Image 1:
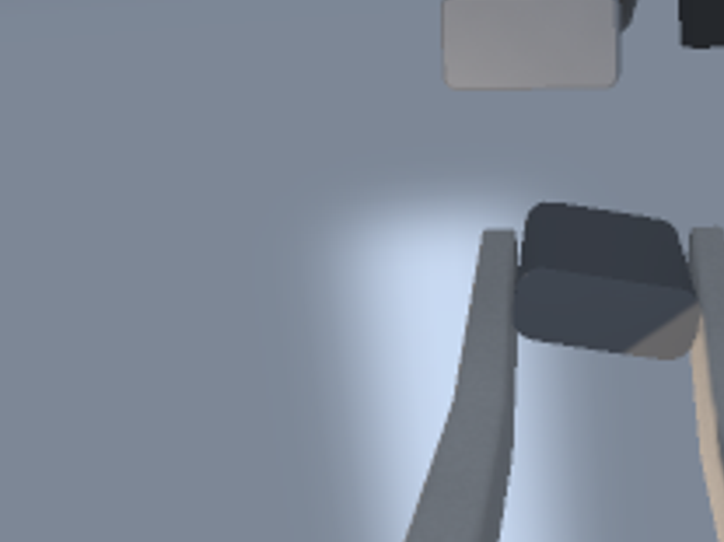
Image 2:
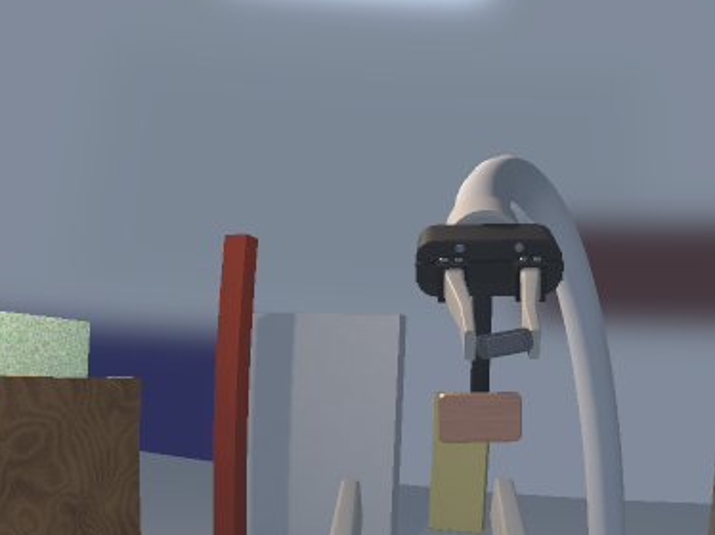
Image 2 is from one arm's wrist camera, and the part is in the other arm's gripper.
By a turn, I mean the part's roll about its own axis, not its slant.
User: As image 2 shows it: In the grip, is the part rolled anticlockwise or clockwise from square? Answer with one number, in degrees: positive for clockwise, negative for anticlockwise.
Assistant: -10.0
